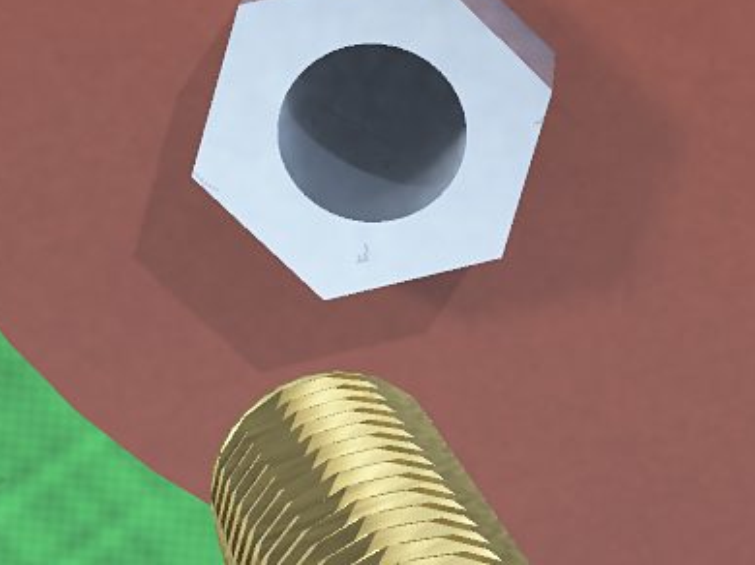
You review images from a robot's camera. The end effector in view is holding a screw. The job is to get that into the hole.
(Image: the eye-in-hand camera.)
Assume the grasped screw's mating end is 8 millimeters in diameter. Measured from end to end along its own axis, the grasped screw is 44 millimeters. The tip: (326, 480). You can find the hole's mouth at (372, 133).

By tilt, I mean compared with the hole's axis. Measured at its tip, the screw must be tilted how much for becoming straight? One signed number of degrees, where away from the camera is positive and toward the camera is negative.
-12°
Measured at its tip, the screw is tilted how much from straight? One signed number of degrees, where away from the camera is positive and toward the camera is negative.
+12°
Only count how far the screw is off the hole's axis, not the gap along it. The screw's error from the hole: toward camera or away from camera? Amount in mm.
Away from camera, 2.2 mm.
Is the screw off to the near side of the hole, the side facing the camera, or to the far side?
far
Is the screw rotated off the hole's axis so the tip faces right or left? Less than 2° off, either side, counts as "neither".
left
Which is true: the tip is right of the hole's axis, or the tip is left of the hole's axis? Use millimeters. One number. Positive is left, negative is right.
-2.0
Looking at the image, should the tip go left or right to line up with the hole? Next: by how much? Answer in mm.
left, 2.0 mm
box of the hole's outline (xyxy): [278, 44, 466, 221]
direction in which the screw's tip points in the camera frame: [-0.36, -0.07, 0.93]
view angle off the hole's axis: 19°
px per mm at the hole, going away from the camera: 20.7
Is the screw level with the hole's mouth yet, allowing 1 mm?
no
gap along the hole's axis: 28.6 mm
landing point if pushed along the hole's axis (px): (402, 189)
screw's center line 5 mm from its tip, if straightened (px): (306, 555)
